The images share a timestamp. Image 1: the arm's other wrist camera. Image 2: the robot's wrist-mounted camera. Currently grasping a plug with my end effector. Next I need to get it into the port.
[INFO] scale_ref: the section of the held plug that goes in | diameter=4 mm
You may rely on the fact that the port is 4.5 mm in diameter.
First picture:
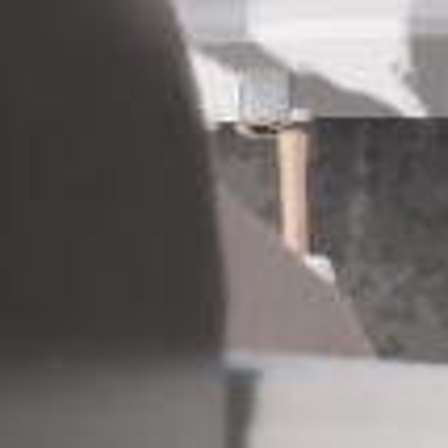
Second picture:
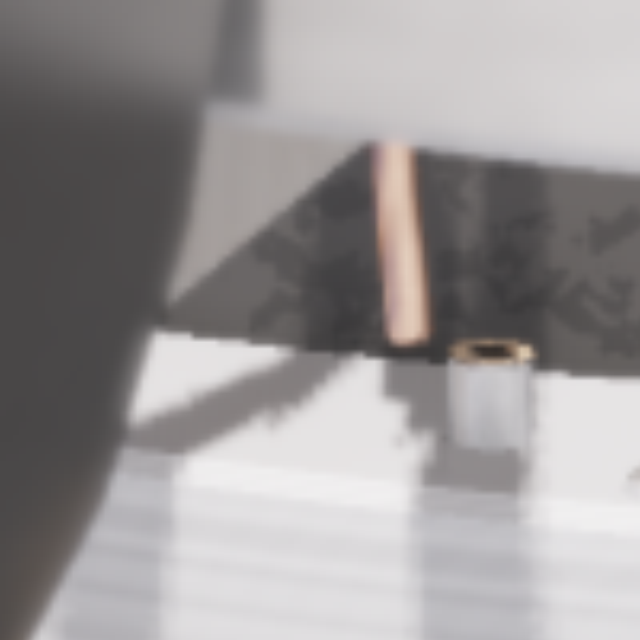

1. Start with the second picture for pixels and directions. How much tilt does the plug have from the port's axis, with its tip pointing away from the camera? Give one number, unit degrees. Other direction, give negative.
-3
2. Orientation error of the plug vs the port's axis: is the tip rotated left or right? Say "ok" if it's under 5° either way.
right
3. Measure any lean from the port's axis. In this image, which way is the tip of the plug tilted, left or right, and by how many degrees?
Right, 7 degrees
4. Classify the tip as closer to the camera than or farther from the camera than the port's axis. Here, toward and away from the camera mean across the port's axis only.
closer
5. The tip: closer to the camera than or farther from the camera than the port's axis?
closer
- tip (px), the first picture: (291, 132)
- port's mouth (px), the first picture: (262, 129)
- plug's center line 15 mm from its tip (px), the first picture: (297, 241)
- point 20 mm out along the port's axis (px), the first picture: (251, 271)
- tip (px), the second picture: (411, 340)
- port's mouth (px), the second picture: (491, 352)
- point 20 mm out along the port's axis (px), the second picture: (497, 129)
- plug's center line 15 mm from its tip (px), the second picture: (394, 168)
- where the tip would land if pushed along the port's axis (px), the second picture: (411, 360)
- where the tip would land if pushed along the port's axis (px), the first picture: (292, 119)
